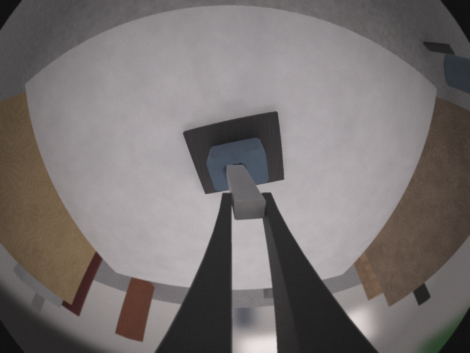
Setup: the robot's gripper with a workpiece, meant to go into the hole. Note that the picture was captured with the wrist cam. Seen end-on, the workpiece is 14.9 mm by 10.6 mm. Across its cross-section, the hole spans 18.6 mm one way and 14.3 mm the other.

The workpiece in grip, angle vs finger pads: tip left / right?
Left
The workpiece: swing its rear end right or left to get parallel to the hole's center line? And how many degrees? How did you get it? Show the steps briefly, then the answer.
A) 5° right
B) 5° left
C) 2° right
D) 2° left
Tip at (235, 170)
50 mm back along its center line: (244, 194)
If it were straight, that would be at (236, 212)
The difference has a component of 7.6 px right
At about 1.71 px/mm, that's 7.6 / 1.71 = 4.4 mm
Its rear end leans asin(4.4 / 50) = 5° that way, so its tip points left
=> B
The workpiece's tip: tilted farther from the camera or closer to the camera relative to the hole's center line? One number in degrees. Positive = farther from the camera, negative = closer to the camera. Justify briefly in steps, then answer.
Tip at (235, 170)
50 mm back along its center line: (244, 194)
If it were straight, that would be at (236, 212)
The difference has a component of 16.2 px closer to the camera
At about 1.27 px/mm, that's 16.2 / 1.27 = 12.8 mm
Its rear end leans asin(12.8 / 50) = 15° that way, so its tip points farther from the camera
=> 15
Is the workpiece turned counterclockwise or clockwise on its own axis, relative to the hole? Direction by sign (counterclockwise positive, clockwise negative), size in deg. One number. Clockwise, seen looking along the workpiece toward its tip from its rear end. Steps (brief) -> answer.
Across its tip, its midline runs from (226, 171) to (243, 170)
Matched to the hole, that would run from (226, 173) to (243, 168)
So it's rolled about 13° clockwise
=> -13
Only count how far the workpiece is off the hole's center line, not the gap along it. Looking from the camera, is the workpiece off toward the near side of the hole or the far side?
Near side
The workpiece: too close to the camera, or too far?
Too close
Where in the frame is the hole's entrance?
(235, 172)
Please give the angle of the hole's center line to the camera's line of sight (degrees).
31
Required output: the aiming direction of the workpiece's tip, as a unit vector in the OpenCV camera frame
[-0.08, -0.29, 0.95]
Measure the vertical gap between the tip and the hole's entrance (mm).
8.8
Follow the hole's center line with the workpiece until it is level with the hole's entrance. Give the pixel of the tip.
(235, 165)
